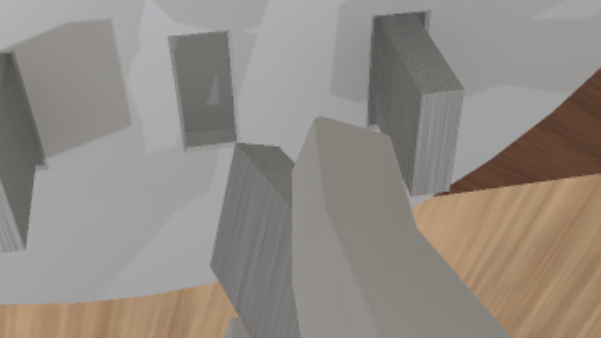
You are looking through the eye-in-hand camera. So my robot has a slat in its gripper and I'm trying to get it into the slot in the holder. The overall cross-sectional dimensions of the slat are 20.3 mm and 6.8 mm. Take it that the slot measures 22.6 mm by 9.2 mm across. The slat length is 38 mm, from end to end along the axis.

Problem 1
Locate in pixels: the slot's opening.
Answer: (206, 94)

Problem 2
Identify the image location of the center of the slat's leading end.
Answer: (243, 206)

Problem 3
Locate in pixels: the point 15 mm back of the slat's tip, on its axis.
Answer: (278, 254)

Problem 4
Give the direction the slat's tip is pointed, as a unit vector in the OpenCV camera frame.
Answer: [-0.40, -0.42, 0.81]

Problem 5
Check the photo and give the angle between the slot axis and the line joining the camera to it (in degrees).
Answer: 32°

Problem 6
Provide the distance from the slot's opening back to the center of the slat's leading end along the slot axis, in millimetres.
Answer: 28.0 mm

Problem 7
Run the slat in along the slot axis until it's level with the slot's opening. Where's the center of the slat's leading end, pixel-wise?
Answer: (222, 105)

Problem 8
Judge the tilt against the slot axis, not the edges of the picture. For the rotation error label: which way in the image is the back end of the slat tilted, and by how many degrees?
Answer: Right, 13°

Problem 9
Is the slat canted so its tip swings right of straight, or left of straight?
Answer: Left

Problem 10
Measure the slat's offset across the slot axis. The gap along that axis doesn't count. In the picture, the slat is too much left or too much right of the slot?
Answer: Too much right

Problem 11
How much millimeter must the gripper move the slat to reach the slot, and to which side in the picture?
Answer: 2.4 mm to the left

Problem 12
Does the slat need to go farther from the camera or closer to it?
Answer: Closer to the camera, by 2.7 mm.

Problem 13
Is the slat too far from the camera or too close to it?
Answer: Too far from the camera, by 2.7 mm.

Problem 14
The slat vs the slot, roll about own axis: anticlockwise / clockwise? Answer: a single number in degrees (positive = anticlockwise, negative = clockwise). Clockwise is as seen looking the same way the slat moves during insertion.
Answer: -19

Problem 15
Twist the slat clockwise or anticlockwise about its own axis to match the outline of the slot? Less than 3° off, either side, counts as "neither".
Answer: anticlockwise

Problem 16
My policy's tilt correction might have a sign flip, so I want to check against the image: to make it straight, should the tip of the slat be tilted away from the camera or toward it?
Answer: The tip should be tilted toward the camera.

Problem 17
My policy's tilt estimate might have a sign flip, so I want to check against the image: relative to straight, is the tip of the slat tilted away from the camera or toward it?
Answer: The tip is tilted away from the camera.
